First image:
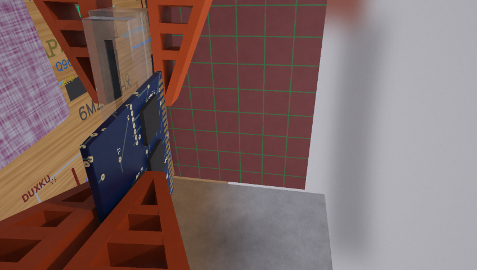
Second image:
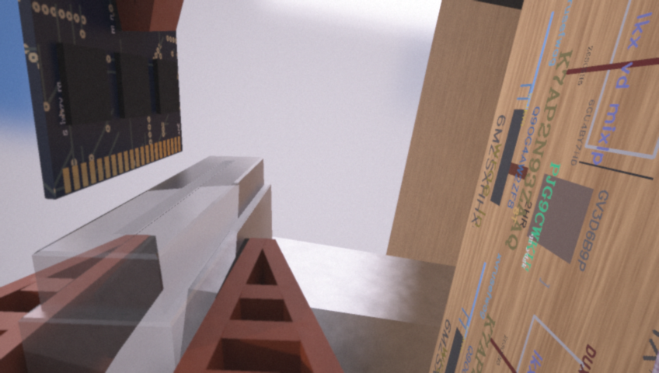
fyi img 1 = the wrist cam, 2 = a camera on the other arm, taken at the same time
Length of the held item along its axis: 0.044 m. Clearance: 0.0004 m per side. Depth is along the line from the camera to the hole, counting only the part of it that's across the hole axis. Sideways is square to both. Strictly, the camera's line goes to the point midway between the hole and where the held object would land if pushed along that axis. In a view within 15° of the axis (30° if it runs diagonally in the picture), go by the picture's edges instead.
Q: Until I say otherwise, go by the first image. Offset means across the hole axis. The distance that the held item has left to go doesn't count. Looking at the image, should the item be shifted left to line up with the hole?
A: Yes
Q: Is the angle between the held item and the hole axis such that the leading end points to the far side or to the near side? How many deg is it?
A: 1° to the near side
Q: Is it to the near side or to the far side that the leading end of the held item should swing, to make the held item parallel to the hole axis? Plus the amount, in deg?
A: 1° to the far side
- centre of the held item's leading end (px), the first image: [166, 135]
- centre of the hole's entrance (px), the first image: [120, 111]
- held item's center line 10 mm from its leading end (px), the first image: [157, 151]
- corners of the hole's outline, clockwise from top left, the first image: [103, 39], [112, 39], [133, 169], [127, 169]
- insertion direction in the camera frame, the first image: [0.03, -0.45, 0.89]
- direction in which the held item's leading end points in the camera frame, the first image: [0.05, -0.47, 0.88]
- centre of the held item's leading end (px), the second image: [133, 168]
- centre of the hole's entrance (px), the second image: [193, 185]
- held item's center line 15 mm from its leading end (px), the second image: [126, 89]
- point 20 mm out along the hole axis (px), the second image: [185, 65]
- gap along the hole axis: 1 mm
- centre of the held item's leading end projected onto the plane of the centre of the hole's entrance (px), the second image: [134, 173]
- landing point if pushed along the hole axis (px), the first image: [166, 134]
